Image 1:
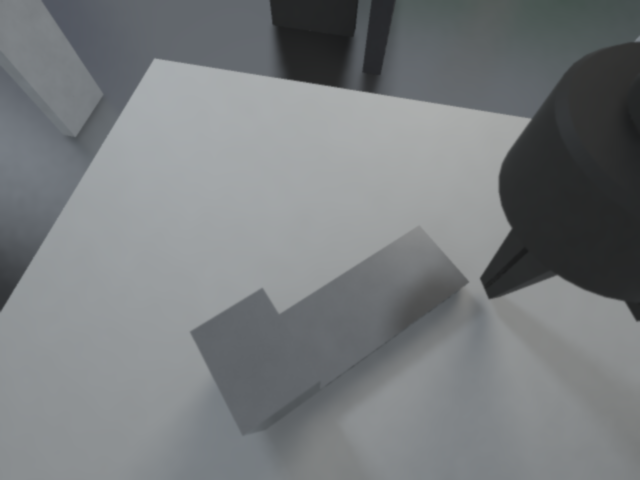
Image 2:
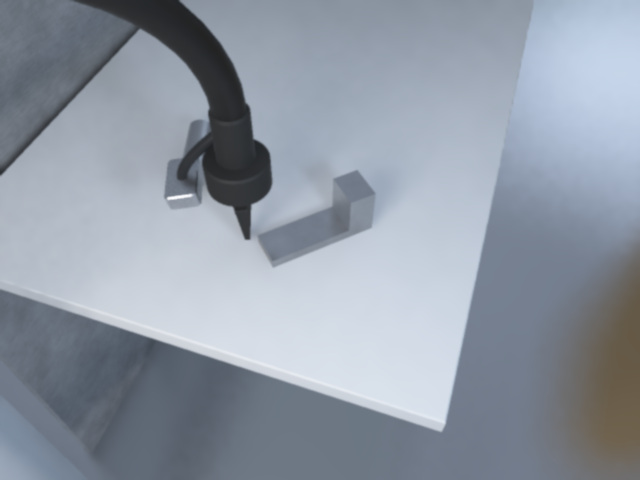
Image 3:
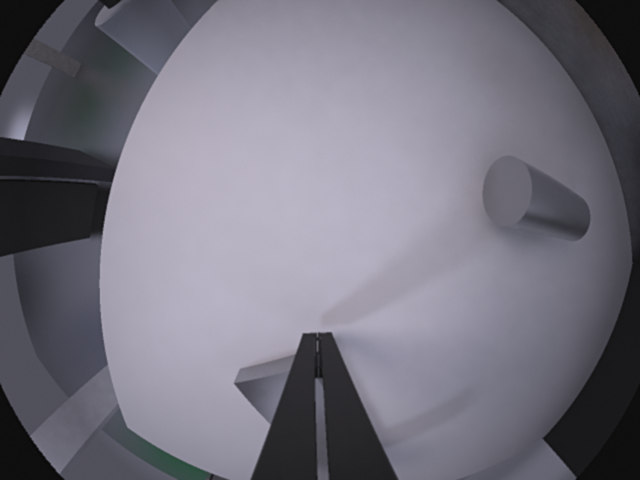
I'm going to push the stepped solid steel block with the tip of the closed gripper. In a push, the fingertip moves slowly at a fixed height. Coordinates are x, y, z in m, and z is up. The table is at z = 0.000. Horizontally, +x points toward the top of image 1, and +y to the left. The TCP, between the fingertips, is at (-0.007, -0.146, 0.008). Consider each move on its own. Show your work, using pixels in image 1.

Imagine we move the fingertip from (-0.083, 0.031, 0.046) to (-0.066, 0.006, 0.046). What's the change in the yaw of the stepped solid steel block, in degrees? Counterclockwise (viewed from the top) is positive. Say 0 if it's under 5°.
Center of mass: (311, 337)
Path: (193, 410) to (246, 375)
Looking along the push, its line passes 0.001 m right of the center of mass.
That leaves almost no lever to turn it.
Answer: 0

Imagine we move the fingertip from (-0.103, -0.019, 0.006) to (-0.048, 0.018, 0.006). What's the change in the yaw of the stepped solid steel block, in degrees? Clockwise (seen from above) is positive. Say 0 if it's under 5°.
Center of mass: (311, 337)
Path: (296, 450) to (241, 350)
Looking along the push, its line passes 0.040 m left of the center of mass.
Pushing on the left turns it clockwise.
Answer: 41

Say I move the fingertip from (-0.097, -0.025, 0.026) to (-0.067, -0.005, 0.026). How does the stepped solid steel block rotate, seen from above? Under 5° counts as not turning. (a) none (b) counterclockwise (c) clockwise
Center of mass: (311, 337)
Path: (308, 440) to (273, 379)
Looking along the push, its line passes 0.031 m left of the center of mass.
Pushing on the left turns it clockwise.
Answer: c

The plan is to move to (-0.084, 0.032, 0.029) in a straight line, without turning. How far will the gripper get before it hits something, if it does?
Path of the gripper's tip: (488, 288) to (201, 414)
Height above the table: 0.008 m to 0.029 m
After 0.010 m, a finger hits the stepped solid steel block at (469, 281).
Answer: About 0.010 m

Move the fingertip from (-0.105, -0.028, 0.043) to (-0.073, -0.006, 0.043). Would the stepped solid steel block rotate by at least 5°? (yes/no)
Center of mass: (311, 337)
Path: (312, 463) to (270, 389)
Looking along the push, its line passes 0.033 m left of the center of mass.
Pushing on the left turns it clockwise.
Answer: yes

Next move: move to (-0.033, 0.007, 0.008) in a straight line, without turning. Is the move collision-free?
Path of the gripper's tip: (488, 288) to (260, 326)
Height above the table: 0.008 m to 0.008 m
After 0.010 m, a finger hits the stepped solid steel block at (469, 282).
Answer: No.
